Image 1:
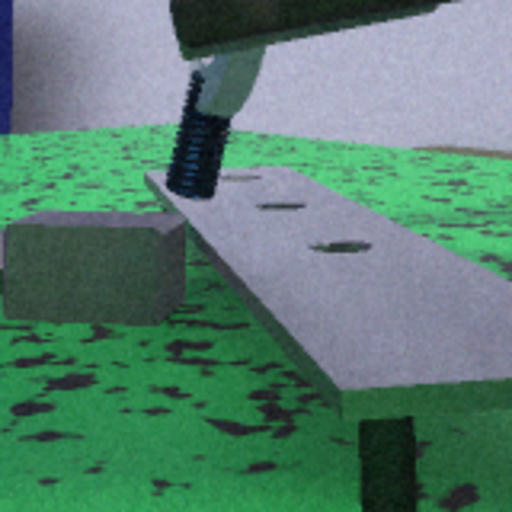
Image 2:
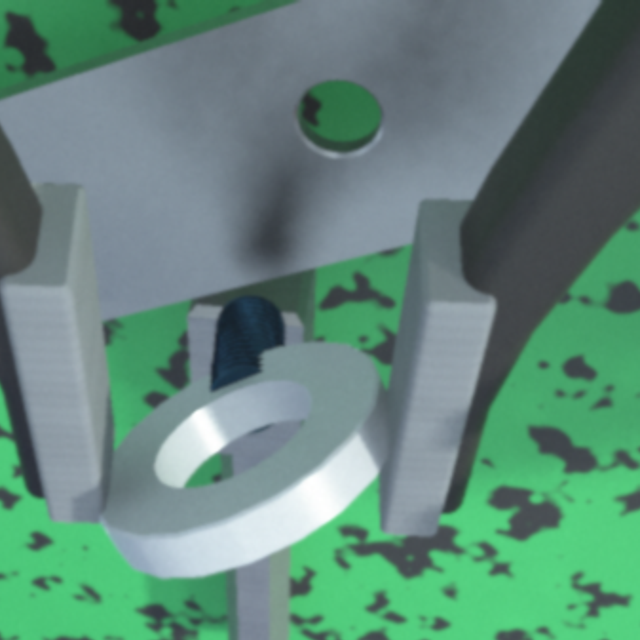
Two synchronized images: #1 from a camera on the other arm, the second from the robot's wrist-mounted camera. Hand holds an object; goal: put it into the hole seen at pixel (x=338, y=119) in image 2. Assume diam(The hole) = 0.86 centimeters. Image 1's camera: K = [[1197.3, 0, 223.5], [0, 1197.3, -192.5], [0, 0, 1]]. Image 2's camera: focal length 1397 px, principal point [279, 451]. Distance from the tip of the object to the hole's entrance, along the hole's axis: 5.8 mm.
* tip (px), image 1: [189, 190]
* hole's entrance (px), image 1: [340, 246]
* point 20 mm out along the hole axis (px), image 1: [335, 97]
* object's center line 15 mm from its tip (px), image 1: [212, 93]
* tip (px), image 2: [250, 325]
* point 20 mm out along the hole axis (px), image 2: [316, 244]
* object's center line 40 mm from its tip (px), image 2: [239, 526]
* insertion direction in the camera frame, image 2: [0.13, -0.73, 0.67]
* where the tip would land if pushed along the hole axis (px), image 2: [258, 291]
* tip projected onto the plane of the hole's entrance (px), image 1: [189, 231]
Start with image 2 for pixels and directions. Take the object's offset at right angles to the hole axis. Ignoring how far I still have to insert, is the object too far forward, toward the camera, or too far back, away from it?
It's too far back.
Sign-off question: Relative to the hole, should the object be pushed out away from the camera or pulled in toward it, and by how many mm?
In toward the camera, 24.9 mm
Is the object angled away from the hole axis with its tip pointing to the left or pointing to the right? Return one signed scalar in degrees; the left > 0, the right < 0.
4.2
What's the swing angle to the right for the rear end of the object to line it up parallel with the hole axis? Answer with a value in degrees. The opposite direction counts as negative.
-4.2
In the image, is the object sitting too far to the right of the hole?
No
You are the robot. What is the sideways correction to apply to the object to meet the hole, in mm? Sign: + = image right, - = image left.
+5.0 mm
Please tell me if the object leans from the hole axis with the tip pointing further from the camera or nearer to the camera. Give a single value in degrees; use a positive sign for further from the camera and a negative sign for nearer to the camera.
17.4
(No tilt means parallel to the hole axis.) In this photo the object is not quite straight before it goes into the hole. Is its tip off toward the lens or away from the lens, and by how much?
Away from the lens, 17.4°
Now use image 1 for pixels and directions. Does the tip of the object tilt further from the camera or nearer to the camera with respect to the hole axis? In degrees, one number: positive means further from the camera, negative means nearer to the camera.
10.4
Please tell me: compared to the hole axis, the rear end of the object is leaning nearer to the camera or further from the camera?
nearer
